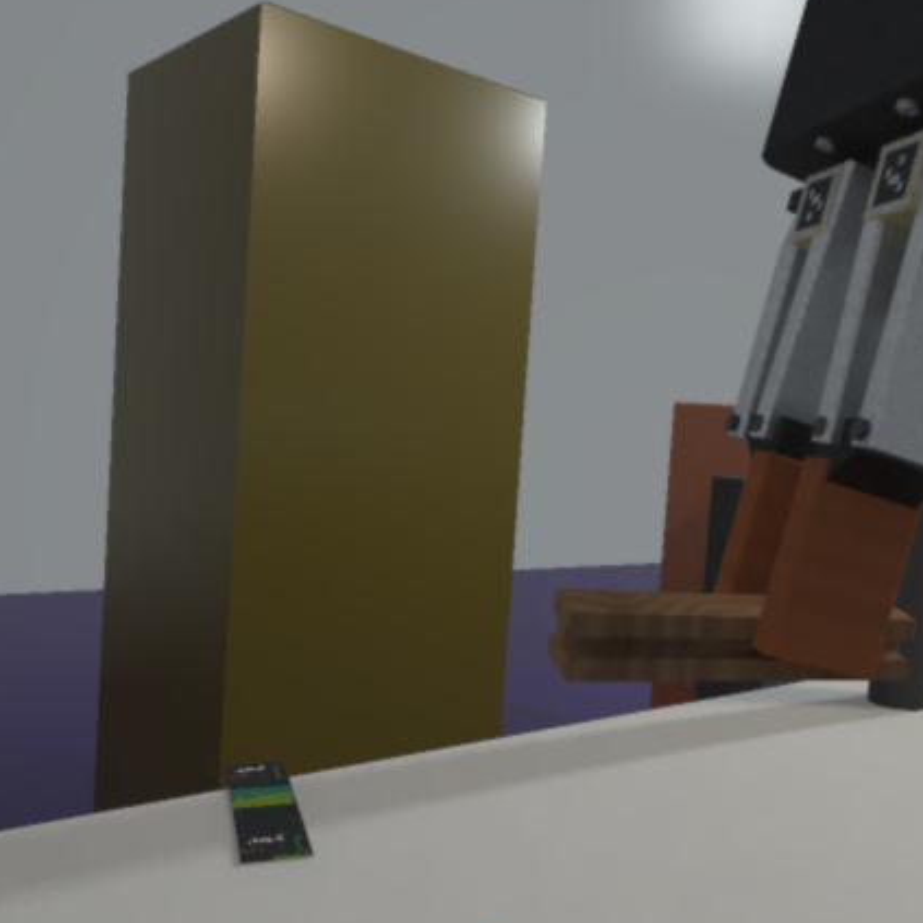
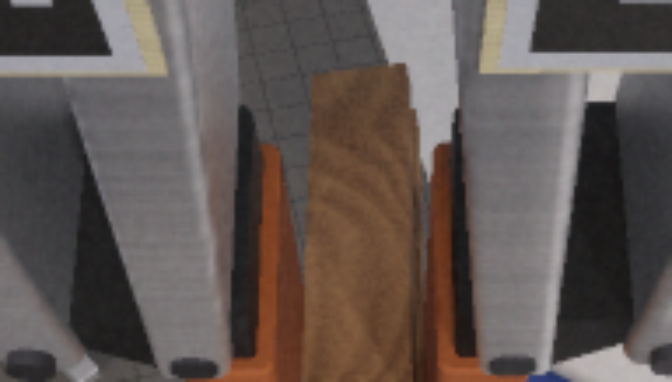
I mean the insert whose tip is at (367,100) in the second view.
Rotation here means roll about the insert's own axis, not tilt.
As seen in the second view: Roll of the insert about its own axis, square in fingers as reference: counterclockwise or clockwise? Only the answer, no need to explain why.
Counterclockwise
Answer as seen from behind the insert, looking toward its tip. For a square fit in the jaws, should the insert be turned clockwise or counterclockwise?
Clockwise
